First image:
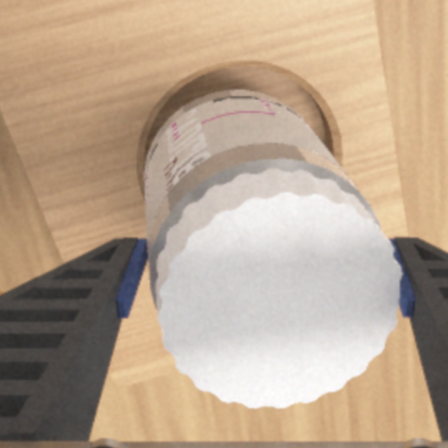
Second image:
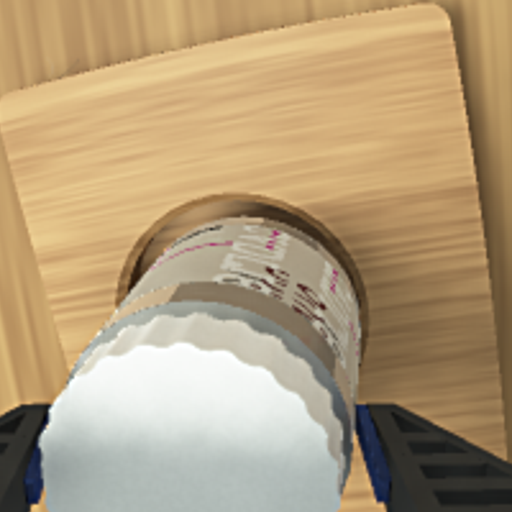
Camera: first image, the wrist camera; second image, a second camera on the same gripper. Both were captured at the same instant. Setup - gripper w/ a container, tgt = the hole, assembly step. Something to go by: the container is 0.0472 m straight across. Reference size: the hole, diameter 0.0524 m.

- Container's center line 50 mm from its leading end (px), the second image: (207, 429)
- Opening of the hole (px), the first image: (241, 164)
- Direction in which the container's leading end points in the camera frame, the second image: [0.18, -0.43, 0.88]
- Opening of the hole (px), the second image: (240, 319)
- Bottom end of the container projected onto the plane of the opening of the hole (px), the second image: (252, 314)
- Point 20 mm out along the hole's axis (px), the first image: (253, 191)
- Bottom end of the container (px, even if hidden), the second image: (249, 322)
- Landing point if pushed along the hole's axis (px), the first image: (231, 169)
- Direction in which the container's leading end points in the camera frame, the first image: [-0.16, -0.43, 0.89]
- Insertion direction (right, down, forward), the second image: [0.18, -0.43, 0.88]
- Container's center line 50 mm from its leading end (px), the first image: (265, 261)
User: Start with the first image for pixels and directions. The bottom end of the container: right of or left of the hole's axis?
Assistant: Left
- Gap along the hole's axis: 0.5 cm
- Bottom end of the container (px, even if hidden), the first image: (234, 176)
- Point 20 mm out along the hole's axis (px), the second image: (225, 353)
